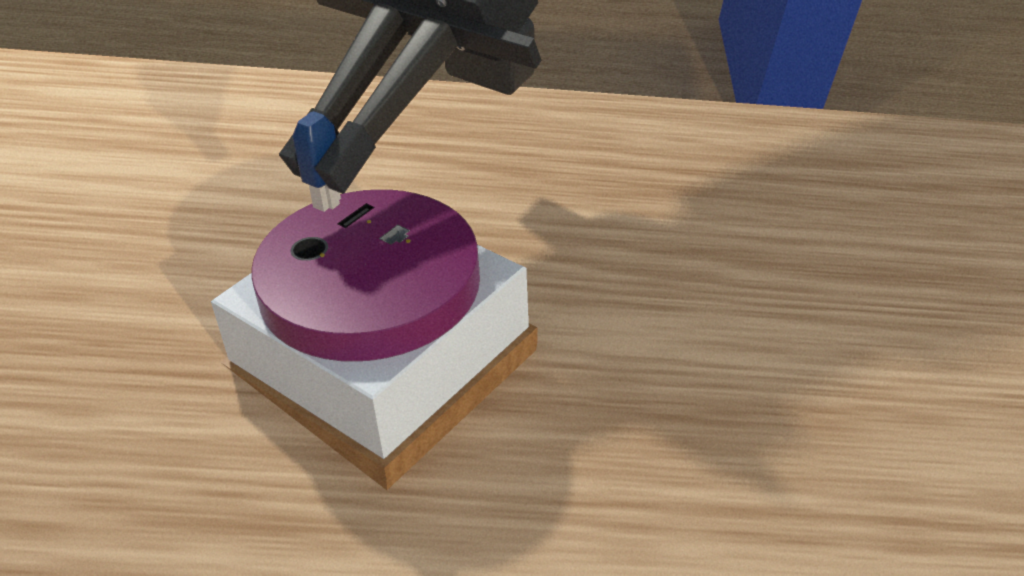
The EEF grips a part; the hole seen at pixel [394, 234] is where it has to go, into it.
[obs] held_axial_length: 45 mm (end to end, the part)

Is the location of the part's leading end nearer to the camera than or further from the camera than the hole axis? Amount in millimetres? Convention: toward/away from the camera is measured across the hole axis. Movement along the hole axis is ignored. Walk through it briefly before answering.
Tip at (327, 203), hole at (394, 234)
Gap along the axis ≈ 12.6 mm
Pushed straight in, it lands at (331, 225)
Its miss has a component of 19.4 px further from the camera
Scale that way ≈ 1.32 px/mm
Offset = 19.4 / 1.32 = 14.7 mm
Answer: further, 14.7 mm
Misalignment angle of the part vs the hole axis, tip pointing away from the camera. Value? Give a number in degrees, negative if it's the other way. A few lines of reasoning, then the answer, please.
If it were straight, the part would be seen about 54° from end-on
It's seen about 54° from end-on
Its back end leans 54 - 54 = 0°
Answer: 0
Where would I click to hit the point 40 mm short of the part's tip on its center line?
(312, 129)
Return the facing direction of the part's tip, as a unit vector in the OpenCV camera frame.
[0.04, 0.75, 0.66]
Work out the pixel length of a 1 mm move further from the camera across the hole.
1.3
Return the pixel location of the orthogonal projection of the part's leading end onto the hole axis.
(391, 212)
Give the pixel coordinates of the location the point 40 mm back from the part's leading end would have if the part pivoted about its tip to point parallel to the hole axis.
(312, 129)
